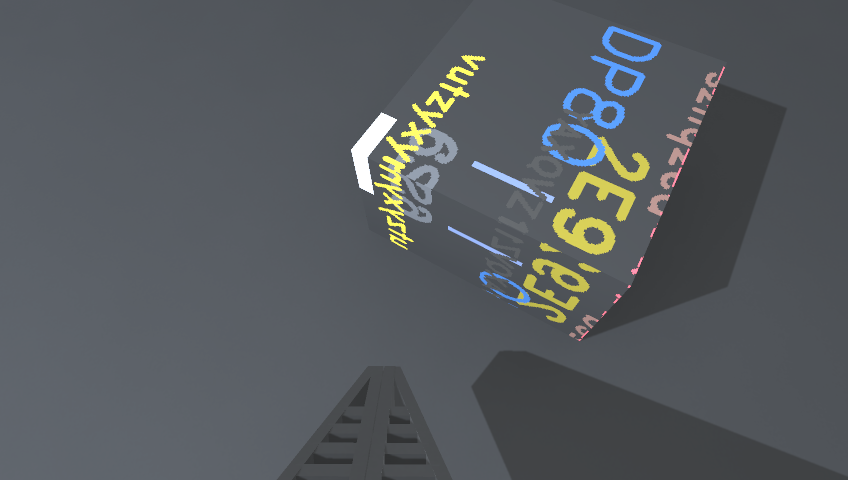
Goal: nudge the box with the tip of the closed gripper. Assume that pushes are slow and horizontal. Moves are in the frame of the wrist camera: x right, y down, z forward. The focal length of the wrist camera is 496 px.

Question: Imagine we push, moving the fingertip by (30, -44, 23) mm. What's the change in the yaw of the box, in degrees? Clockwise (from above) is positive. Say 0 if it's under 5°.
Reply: 0
